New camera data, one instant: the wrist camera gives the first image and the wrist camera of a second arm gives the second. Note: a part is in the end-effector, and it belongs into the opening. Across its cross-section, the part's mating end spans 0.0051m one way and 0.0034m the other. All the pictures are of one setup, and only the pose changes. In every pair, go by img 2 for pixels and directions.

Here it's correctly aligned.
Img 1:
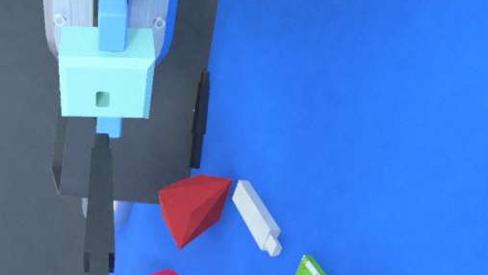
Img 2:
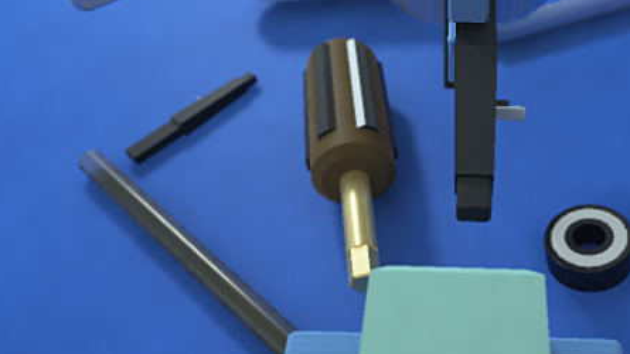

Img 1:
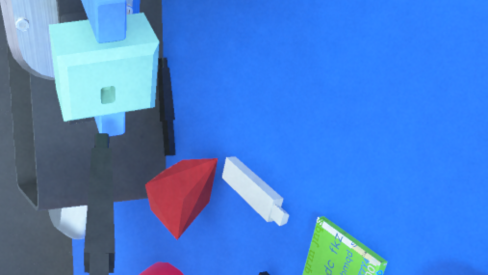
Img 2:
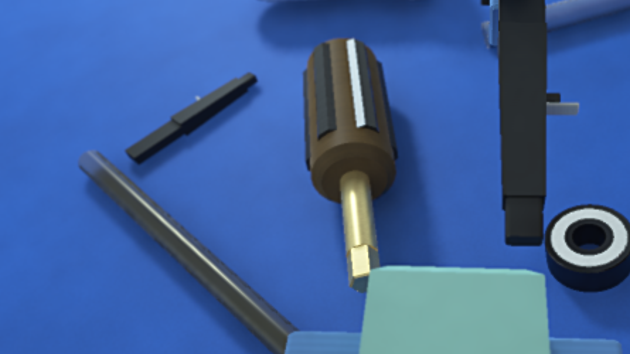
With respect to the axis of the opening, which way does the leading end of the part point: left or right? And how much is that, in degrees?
Left, 1°
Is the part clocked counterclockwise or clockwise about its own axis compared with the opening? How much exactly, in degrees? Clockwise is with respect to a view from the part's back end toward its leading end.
Clockwise, 2°
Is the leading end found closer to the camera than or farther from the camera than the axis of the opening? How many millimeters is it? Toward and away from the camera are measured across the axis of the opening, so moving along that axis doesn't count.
Closer, 3.1 mm
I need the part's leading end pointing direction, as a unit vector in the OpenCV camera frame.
[-0.03, 0.87, -0.49]

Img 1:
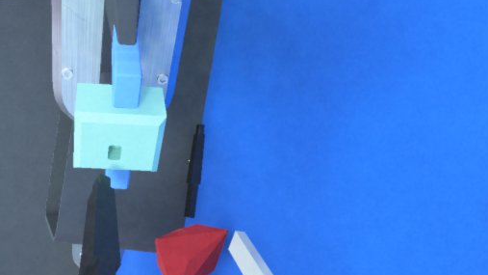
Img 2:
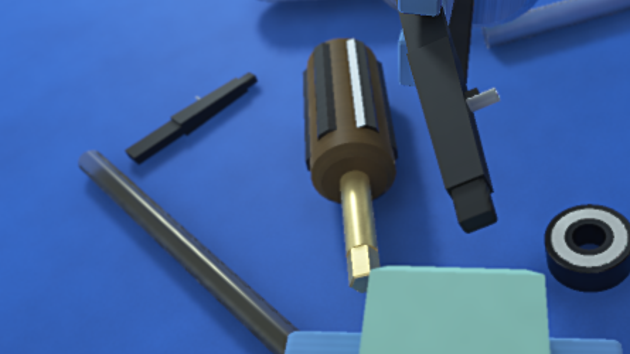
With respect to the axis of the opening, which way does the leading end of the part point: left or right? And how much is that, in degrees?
Right, 13°
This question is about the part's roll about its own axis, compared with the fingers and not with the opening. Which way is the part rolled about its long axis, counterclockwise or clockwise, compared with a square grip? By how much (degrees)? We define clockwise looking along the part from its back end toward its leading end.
Clockwise, 24°
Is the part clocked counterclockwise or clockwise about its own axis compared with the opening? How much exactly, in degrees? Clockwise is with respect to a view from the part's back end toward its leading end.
Clockwise, 22°
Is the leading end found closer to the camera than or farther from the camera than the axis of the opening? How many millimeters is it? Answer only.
Closer, 3.5 mm
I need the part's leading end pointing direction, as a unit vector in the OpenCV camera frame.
[0.20, 0.74, -0.64]

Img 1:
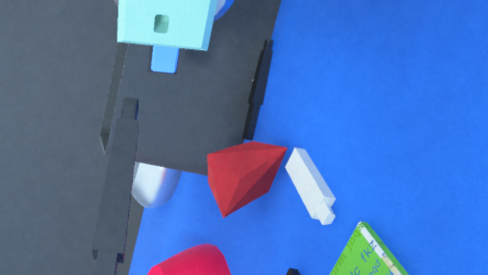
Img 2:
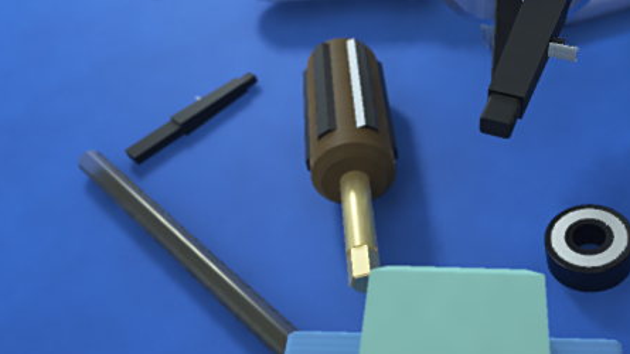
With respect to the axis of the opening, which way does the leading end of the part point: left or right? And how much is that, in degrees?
Left, 17°
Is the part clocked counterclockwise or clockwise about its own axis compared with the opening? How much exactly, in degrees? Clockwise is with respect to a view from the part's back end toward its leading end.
0°
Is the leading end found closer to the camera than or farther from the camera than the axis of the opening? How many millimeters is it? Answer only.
Closer, 4.4 mm
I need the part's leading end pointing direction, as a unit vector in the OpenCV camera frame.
[-0.30, 0.71, -0.64]
